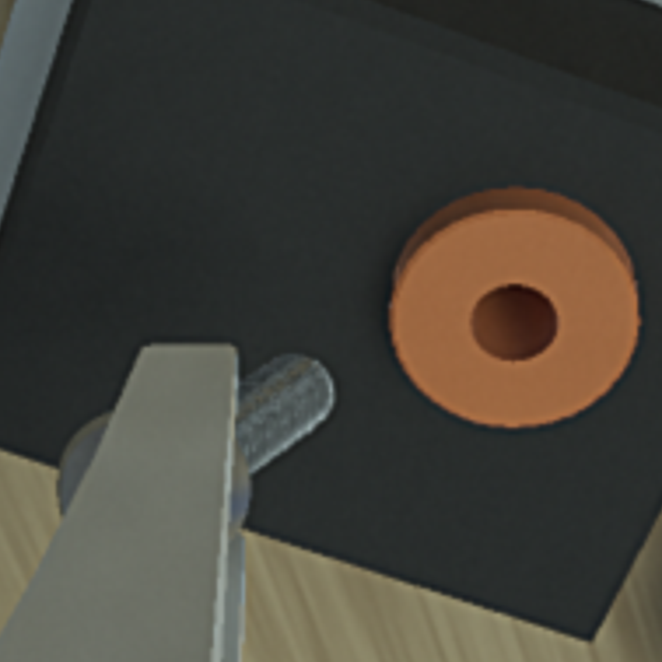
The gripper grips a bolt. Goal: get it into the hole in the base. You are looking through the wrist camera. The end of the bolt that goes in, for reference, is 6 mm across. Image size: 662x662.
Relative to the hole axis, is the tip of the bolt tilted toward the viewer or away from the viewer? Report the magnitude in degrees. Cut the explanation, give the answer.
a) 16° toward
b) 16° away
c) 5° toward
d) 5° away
b

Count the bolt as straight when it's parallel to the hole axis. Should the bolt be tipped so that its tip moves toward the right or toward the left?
Its tip should move toward the left.

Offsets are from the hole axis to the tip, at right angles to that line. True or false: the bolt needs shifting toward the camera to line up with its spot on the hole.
False

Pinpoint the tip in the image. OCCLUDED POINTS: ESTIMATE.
(297, 391)

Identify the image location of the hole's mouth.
(514, 323)

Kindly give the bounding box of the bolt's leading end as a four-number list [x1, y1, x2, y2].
[261, 353, 334, 428]

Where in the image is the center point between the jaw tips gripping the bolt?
(197, 450)

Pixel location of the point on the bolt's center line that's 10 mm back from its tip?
(251, 422)

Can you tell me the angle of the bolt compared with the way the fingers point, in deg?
21°

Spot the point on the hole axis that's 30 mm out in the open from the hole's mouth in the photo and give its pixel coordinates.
(519, 521)

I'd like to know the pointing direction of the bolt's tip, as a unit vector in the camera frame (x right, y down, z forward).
[0.27, -0.19, 0.94]

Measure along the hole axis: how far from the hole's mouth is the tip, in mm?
21.5 mm

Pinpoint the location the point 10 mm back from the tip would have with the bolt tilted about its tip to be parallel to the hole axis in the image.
(287, 462)

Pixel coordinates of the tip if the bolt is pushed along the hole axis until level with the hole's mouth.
(317, 260)
